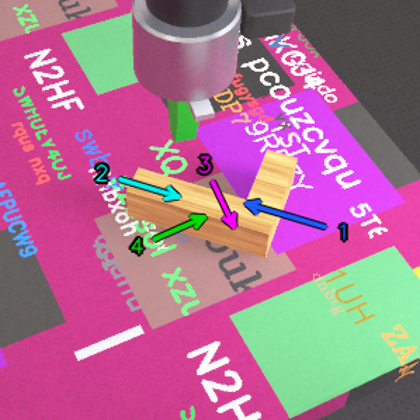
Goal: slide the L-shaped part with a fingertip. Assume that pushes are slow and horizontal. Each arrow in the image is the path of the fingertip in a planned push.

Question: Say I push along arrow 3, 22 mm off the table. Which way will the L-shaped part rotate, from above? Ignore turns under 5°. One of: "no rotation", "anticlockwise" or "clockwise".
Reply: anticlockwise
